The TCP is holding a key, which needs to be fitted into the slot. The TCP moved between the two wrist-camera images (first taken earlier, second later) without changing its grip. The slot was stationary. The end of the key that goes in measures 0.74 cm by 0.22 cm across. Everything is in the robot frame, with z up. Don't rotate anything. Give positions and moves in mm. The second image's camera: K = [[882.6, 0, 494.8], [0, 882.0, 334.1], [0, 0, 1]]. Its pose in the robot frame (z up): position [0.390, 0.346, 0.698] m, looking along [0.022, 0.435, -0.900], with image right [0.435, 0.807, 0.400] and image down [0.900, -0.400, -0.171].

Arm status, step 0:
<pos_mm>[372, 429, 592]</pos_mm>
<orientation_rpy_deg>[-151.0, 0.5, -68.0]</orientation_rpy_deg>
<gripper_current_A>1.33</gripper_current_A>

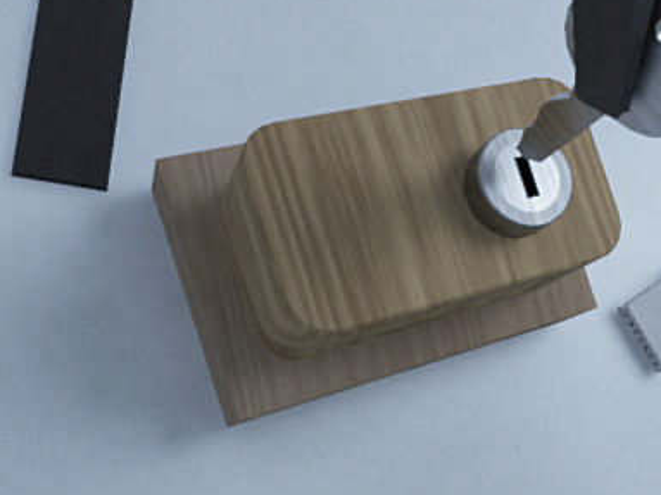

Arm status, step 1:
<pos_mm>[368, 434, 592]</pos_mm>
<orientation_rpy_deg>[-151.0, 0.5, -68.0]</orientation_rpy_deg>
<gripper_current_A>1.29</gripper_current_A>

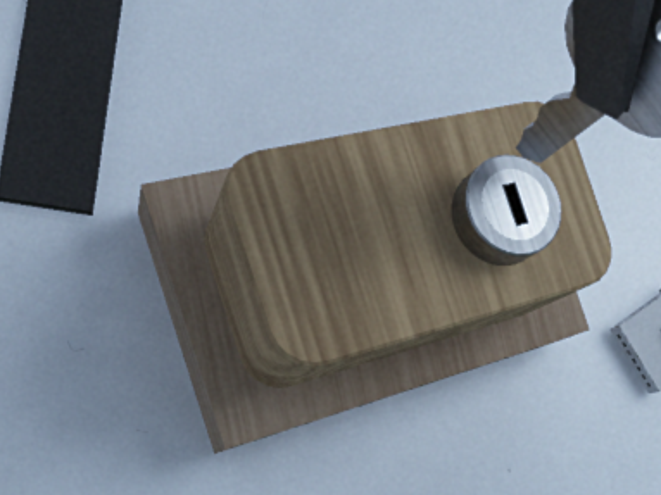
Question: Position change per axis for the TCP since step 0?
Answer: [-4, 5, 0]
